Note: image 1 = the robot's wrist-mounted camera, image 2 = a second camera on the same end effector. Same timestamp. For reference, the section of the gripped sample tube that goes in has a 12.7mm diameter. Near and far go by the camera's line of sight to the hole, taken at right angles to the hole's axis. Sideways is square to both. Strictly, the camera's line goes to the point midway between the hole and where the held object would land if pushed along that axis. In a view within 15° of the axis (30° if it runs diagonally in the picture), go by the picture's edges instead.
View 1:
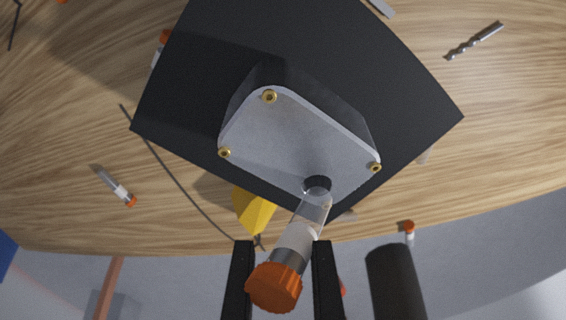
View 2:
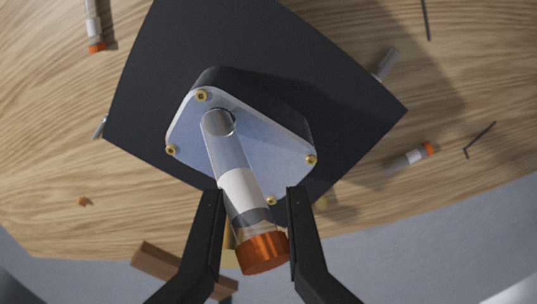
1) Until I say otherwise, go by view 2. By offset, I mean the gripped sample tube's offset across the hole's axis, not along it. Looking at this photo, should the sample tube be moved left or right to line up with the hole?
It should be moved right.

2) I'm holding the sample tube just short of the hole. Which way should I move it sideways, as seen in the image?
Right.

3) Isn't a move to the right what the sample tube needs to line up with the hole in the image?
Yes

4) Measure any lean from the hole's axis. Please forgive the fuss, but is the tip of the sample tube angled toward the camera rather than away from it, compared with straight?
Yes

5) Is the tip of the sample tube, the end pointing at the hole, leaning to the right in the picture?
No

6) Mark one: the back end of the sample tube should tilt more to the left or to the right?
left

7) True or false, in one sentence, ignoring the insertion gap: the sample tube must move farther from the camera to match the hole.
True, it must move farther from the camera.
